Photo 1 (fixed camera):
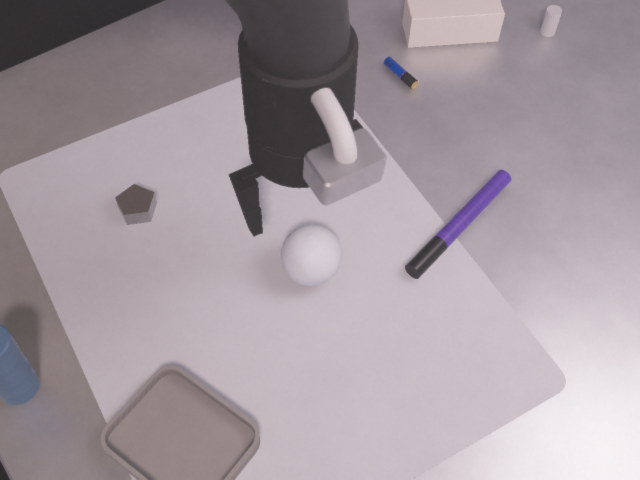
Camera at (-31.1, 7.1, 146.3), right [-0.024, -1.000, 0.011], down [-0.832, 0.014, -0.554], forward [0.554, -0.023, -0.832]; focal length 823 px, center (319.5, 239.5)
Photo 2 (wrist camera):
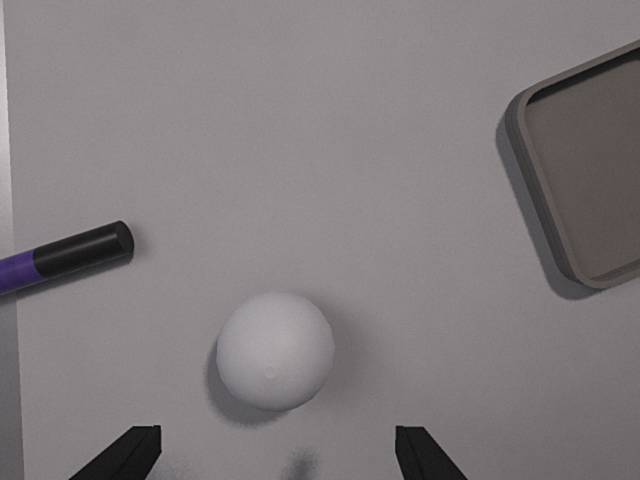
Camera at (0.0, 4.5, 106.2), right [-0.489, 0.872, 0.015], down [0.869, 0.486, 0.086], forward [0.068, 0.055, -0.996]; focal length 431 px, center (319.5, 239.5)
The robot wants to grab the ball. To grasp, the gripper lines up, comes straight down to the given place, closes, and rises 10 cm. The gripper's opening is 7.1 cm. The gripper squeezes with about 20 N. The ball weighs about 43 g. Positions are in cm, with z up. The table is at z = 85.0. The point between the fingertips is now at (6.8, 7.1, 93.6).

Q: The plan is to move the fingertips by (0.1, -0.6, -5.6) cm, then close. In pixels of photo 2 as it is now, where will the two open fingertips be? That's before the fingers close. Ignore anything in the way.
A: (193, 362) and (357, 363)

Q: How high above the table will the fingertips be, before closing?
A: 3.1 cm

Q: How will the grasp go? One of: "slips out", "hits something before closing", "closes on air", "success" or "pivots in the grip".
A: success
